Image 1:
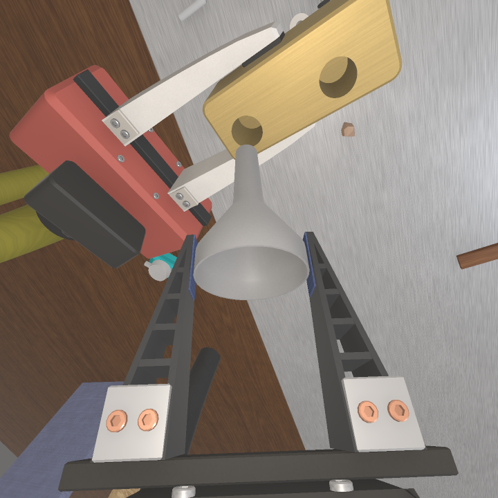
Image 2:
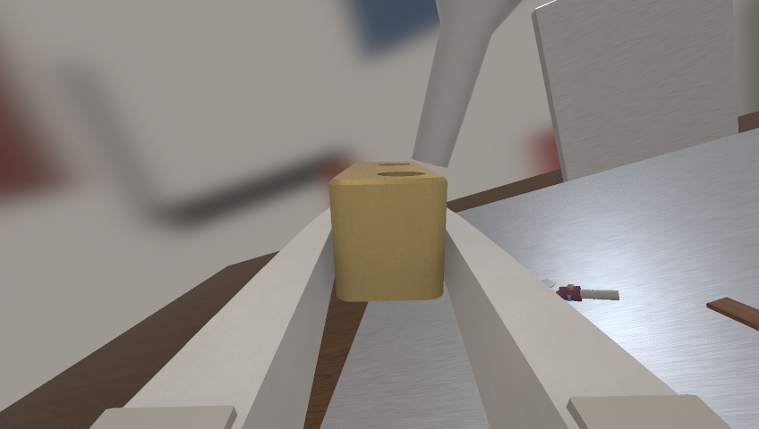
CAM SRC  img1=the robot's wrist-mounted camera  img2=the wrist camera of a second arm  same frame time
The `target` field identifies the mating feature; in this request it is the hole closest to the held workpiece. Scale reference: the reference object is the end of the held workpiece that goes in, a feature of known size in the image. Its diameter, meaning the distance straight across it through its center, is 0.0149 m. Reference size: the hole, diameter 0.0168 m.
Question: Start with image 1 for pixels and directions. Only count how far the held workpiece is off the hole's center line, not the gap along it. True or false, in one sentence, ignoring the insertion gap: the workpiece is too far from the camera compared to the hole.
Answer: True, it is too far from the camera.

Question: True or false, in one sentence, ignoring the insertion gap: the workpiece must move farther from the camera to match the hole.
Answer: False, it must not move farther from the camera.

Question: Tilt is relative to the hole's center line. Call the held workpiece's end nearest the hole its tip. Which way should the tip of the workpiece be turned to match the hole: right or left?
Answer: Right

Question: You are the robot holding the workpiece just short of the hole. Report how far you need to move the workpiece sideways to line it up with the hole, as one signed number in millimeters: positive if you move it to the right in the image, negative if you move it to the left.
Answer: -2.4 mm

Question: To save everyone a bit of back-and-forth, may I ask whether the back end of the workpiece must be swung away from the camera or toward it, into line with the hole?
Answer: Toward

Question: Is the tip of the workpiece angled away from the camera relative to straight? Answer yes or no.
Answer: no
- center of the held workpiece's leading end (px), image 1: (246, 153)
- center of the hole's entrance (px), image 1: (247, 132)
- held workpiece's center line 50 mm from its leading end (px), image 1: (249, 225)
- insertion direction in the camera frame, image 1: [0.10, -0.69, 0.72]
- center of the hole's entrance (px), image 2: (400, 173)
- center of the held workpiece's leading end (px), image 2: (429, 163)
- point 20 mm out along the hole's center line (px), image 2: (400, 112)
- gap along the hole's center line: 3.7 mm
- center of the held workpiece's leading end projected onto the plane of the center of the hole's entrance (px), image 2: (429, 174)
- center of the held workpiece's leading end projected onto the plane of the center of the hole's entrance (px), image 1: (247, 150)
